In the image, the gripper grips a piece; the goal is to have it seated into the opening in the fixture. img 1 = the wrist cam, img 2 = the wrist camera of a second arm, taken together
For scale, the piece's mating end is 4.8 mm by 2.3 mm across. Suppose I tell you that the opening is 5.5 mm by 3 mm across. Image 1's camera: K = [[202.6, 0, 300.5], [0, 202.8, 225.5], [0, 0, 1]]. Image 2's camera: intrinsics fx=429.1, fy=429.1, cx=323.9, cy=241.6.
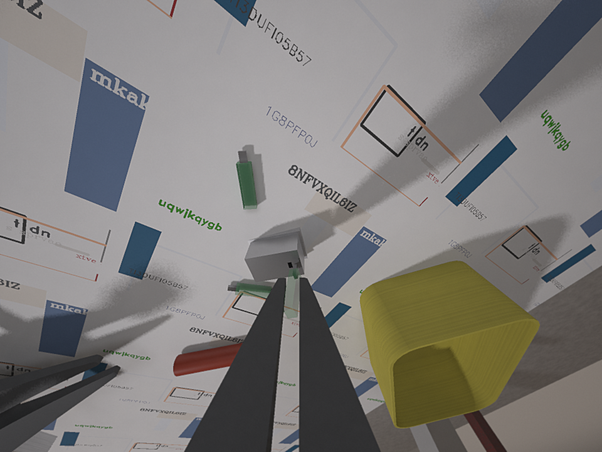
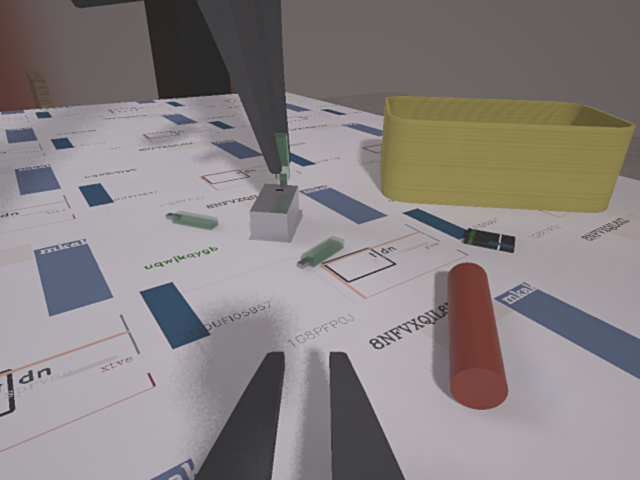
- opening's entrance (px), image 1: (290, 265)
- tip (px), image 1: (296, 266)
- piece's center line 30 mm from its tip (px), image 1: (291, 300)
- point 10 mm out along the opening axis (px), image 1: (289, 275)
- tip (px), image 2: (284, 187)
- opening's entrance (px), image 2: (279, 190)
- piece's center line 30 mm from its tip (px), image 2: (280, 147)
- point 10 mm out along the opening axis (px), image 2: (279, 176)
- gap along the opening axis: 0 mm
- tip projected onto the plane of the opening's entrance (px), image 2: (284, 187)
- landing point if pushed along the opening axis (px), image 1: (296, 266)

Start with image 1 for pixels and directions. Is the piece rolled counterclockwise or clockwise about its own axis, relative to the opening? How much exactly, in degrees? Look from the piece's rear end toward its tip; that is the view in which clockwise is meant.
Can't tell exactly from this view: probably between 9° clockwise and 29° counterclockwise. A closer look or another angle would help.

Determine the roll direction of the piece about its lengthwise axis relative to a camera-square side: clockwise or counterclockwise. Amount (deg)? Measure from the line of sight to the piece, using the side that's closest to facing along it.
Unclear from this view: somewhere between 5° clockwise and 43° counterclockwise. A closer look or another angle would help.

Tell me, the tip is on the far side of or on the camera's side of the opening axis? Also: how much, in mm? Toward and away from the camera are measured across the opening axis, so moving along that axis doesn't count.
far side, 1 mm

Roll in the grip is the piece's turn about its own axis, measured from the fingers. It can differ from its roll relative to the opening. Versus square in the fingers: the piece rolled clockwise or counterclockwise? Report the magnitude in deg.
Unclear from this view: probably between 8° counterclockwise and 46° counterclockwise. A closer look or another angle would help.

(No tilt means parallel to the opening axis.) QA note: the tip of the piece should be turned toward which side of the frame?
Left

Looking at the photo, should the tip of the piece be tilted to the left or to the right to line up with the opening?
To the left.

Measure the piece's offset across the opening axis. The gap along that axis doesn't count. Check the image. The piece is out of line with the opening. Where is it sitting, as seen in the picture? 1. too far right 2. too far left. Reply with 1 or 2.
1

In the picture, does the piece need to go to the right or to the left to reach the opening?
It needs to go to the left.

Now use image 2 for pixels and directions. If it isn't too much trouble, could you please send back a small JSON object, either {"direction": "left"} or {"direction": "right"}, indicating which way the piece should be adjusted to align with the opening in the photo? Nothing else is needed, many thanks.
{"direction": "left"}

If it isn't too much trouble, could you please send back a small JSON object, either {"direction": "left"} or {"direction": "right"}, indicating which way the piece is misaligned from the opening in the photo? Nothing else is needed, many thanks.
{"direction": "right"}
